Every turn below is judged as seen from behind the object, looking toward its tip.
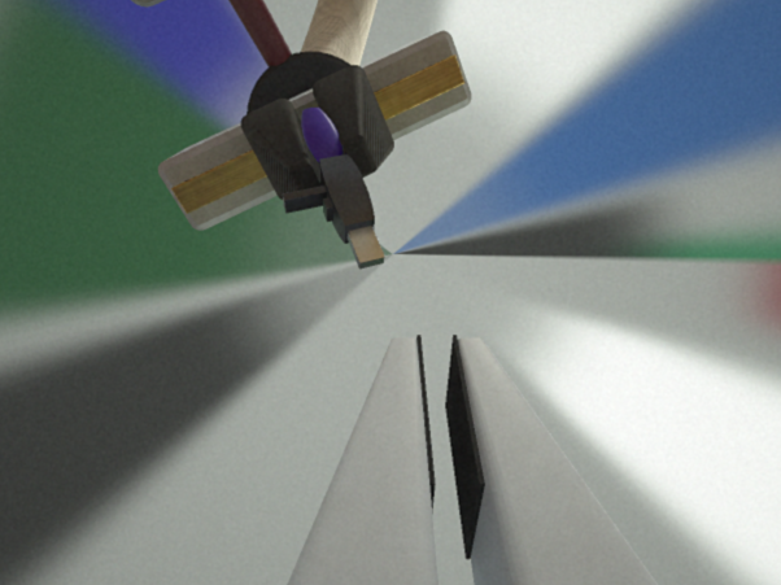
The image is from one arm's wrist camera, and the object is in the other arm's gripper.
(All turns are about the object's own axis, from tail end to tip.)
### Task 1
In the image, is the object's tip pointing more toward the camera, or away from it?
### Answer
toward
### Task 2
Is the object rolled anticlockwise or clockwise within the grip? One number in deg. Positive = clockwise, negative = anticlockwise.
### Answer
-18
